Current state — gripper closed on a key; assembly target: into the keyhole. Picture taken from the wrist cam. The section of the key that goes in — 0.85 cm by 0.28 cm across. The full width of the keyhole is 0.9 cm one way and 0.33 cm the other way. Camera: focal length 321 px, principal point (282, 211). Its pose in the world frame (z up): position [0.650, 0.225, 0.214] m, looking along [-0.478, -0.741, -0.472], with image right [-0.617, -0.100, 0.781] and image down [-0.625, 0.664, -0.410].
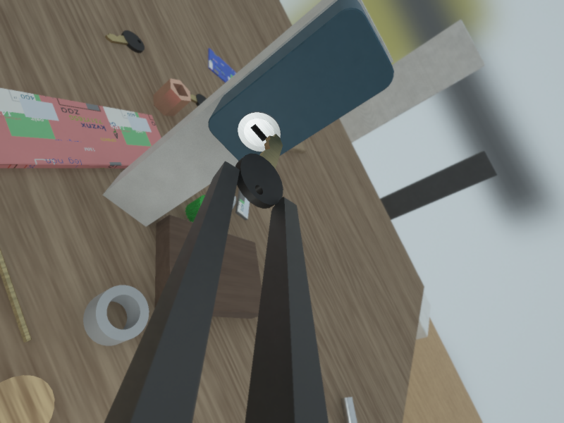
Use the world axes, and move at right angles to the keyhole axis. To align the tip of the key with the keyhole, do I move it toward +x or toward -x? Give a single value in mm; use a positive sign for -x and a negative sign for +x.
-5.3
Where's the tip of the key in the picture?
(275, 137)
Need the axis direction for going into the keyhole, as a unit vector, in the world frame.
[0.00, -1.00, 0.00]
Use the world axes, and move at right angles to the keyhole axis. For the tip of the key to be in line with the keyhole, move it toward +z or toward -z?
-z
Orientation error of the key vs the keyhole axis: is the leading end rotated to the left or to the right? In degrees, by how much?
4° right
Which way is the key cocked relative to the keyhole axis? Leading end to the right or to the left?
right
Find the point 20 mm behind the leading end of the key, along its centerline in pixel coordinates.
(266, 162)
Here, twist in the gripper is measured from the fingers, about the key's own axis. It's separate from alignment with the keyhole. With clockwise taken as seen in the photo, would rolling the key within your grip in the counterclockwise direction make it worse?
No
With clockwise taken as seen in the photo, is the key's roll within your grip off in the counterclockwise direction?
No
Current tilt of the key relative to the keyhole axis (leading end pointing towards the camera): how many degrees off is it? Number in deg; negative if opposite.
+5
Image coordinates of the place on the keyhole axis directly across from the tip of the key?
(258, 135)
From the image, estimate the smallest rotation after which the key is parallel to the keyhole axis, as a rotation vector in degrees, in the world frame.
[6, 0, 0]
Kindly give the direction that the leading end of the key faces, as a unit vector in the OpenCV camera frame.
[0.18, -0.70, 0.69]
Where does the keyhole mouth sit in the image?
(259, 132)
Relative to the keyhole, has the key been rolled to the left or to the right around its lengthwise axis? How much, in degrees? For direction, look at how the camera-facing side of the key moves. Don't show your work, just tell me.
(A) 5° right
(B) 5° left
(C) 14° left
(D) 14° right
B
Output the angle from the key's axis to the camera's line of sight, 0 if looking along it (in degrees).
34
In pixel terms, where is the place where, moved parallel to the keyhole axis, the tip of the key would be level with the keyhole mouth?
(276, 134)
